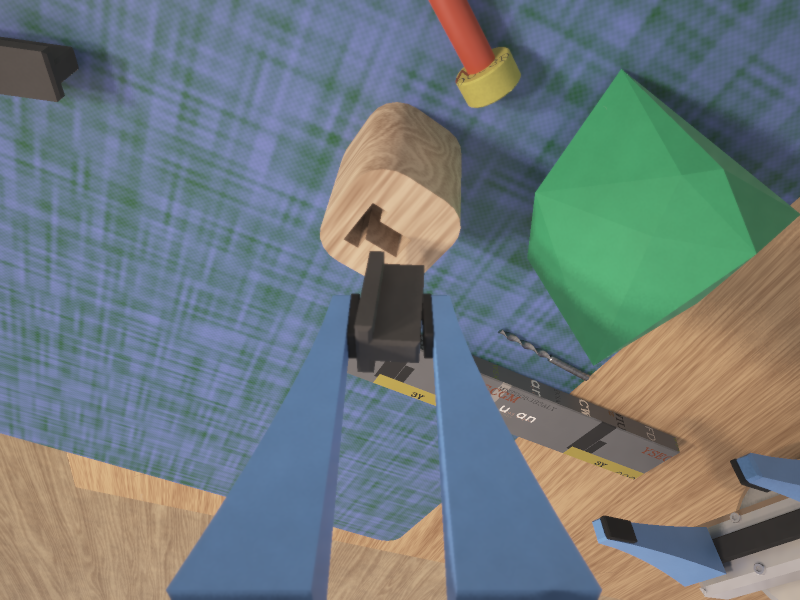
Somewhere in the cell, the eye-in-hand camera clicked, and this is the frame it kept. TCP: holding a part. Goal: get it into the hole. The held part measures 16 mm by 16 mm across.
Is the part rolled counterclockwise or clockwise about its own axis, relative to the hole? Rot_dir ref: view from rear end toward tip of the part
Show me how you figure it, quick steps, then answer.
Across its tip, its midline runs from (374, 271) to (421, 273)
Matched to the hole, that would run from (377, 260) to (416, 284)
So it's rolled about 35° counterclockwise
Final answer: Counterclockwise
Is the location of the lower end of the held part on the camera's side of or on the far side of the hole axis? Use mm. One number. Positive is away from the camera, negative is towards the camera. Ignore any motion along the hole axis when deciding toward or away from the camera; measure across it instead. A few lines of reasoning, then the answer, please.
Tip at (397, 272), hole at (381, 235)
Gap along the axis ≈ 11.3 mm
Pushed straight in, it lands at (400, 249)
Its miss has a component of 10.1 px away from the camera
Scale that way ≈ 2.54 px/mm
Offset = 10.1 / 2.54 = 4.0 mm
Final answer: +4.0
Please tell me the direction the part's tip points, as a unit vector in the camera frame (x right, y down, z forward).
[0.07, -0.62, 0.78]
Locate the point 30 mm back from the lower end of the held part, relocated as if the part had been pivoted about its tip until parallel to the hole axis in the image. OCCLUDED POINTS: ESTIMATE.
(387, 347)
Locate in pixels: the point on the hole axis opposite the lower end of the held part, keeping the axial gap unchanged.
(376, 258)
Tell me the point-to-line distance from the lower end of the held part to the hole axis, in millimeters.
7.7 mm
